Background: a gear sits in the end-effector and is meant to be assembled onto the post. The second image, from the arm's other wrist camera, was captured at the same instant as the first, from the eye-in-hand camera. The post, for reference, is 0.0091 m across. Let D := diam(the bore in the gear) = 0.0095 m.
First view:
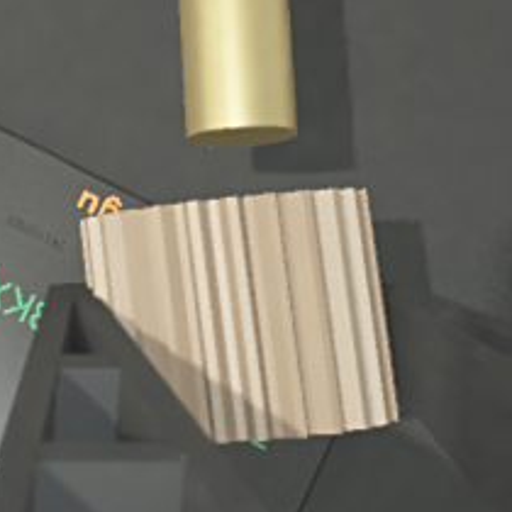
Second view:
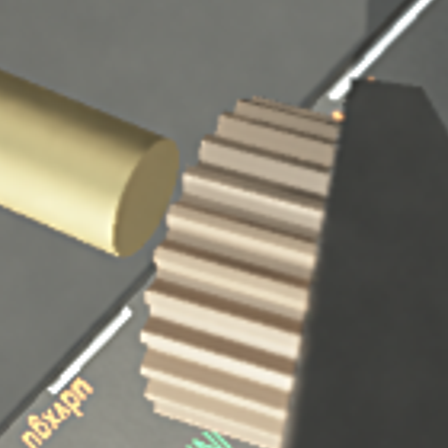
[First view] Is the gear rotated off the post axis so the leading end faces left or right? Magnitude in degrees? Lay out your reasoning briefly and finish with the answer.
Leading end at (219, 207)
10 mm back along its center line: (235, 326)
If it were straight, that would be at (226, 326)
The difference has a component of 8.2 px right
At about 12.58 px/mm, that's 8.2 / 12.58 = 0.7 mm
Its tail end leans asin(0.7 / 10) = 4° that way, so its leading end points left
Final answer: left, 4 deg
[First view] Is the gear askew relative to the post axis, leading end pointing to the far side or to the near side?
near side
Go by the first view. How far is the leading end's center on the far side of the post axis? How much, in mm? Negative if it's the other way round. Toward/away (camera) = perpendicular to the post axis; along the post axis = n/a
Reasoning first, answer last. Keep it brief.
The first view: leading end at (219, 207), post at (241, 136)
The second view: leading end at (215, 255), post at (146, 197)
Let g be the gap along the axis, d the offset away from the first view's camera, and s the offset to the right in the first view
s ≈ -2.1 mm
In the first view it looks 5.8 mm out along the axis: 0.98 g + 0.2 d = 5.8
In the second view it looks 1.8 mm across the axis (down is positive): -0.81 d - 0.59 s = 1.8
Solving: g = 6.1 mm, d = -0.7 mm
Final answer: -0.7
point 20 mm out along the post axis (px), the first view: (256, 374)
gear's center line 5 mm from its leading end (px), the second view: (280, 273)
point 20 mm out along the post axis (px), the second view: (397, 305)
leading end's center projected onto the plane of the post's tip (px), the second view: (142, 223)
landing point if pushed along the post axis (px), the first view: (215, 136)
